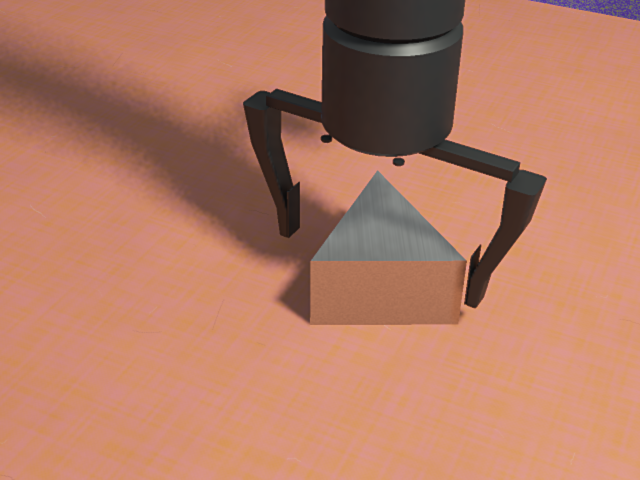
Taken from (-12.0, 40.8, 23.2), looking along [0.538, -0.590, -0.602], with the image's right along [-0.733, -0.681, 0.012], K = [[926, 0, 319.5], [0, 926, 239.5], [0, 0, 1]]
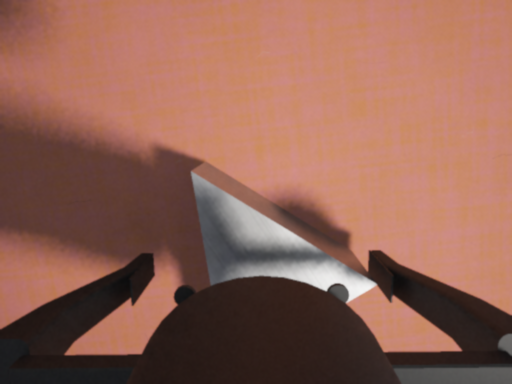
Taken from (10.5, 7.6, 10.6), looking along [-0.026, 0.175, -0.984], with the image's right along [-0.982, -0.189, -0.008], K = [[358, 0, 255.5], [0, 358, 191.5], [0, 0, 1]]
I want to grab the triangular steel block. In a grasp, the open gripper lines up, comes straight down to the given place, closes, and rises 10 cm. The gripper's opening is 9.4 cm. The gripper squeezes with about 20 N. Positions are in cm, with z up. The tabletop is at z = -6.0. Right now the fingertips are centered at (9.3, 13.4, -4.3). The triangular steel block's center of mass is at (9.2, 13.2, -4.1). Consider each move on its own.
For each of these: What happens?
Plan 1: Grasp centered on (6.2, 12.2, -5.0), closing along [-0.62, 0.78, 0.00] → It slips out of the fingers as they lift.
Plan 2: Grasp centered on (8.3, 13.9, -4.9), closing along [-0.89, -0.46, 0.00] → It's held firmly, and lifts cleanly.
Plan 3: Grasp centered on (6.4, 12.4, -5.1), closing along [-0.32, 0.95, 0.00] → It slips out of the fingers as they lift.
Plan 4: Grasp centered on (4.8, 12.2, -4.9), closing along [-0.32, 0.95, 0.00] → It slips out of the fingers as they lift.
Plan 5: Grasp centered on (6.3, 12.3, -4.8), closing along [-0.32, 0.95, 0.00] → It slips out of the fingers as they lift.
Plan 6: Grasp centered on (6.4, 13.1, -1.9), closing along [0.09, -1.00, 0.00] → The fingers miss it, and close on air.
